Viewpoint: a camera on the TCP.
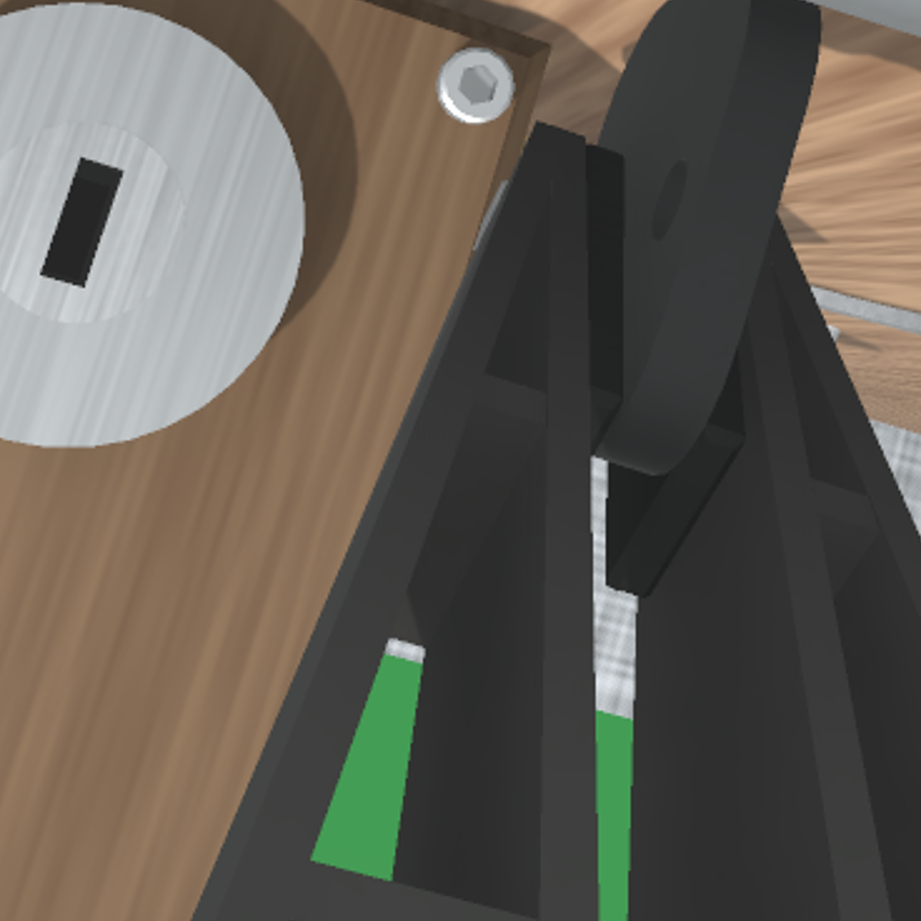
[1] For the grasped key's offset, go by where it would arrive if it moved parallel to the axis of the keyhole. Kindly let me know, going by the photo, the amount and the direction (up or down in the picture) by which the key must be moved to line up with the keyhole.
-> Up, 1.2 mm
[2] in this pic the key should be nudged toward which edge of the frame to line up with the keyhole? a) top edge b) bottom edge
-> a
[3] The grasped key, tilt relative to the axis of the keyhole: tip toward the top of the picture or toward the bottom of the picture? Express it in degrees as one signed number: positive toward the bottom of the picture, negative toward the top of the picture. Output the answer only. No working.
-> 1
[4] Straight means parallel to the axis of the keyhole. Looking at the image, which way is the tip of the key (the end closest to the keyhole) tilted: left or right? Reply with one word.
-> right
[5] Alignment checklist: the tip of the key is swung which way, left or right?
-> right
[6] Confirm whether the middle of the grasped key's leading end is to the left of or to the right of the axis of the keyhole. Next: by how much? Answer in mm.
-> Right, 29.2 mm
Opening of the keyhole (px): (82, 222)
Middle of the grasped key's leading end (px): (493, 240)
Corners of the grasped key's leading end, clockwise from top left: (483, 219), (514, 230), (504, 260), (473, 250)
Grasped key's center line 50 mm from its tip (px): (690, 214)
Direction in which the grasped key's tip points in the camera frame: [-0.23, 0.12, 0.97]
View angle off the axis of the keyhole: 1°
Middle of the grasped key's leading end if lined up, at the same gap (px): (82, 222)
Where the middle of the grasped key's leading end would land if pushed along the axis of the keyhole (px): (493, 240)
